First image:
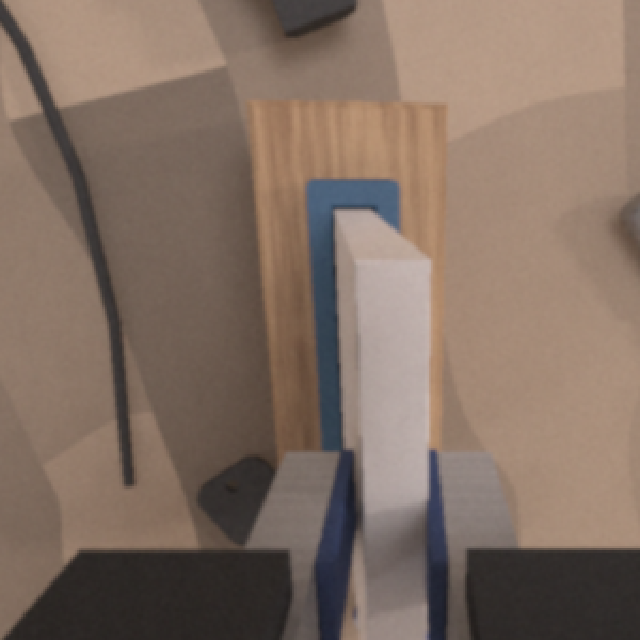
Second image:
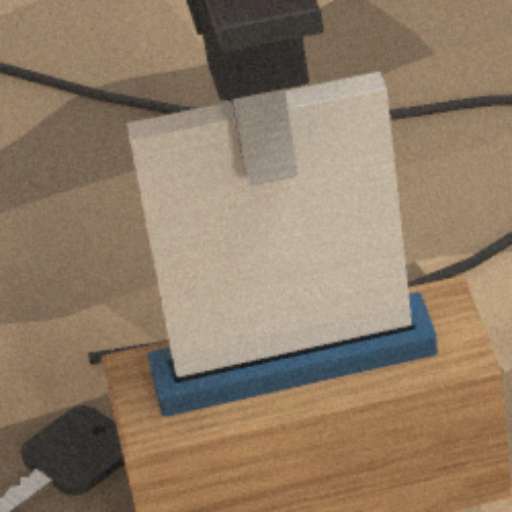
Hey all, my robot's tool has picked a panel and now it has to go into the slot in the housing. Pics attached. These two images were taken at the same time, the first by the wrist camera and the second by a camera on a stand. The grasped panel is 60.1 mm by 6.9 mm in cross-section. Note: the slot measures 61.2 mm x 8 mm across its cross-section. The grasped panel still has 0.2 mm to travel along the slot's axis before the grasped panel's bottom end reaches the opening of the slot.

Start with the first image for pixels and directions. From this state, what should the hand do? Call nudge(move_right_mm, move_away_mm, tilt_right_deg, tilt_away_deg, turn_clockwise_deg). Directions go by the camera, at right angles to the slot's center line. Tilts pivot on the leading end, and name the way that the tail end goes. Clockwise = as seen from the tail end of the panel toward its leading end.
nudge(0.3, 0.3, 0, 0, 0)
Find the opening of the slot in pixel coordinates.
[359, 362]
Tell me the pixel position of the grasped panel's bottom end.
[357, 362]
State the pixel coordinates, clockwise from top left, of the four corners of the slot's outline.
[333, 208], [374, 208], [380, 491], [345, 493]
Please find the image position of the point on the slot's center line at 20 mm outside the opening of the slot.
[365, 391]
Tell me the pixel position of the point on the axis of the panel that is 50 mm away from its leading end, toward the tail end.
[376, 453]
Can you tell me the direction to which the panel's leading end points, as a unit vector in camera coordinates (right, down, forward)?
[-0.14, -0.41, 0.90]
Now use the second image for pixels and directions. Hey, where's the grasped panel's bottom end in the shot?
[292, 342]
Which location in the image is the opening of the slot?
[292, 344]
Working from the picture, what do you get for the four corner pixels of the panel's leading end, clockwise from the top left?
[172, 359], [405, 307], [411, 325], [177, 377]
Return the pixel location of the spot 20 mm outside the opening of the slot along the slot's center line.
[283, 285]
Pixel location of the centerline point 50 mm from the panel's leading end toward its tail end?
[270, 191]
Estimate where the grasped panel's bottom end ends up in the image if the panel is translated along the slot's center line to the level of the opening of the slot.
[292, 342]
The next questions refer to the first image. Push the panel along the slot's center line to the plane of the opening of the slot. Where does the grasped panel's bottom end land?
[357, 361]
